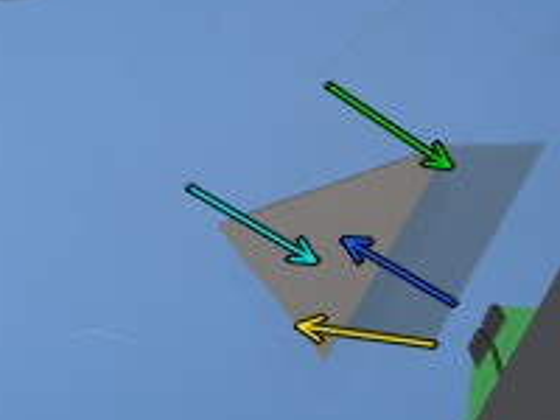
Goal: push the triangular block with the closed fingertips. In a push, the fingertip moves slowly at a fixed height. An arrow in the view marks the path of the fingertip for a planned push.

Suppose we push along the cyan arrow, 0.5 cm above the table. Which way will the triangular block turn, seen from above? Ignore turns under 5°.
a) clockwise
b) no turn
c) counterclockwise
c
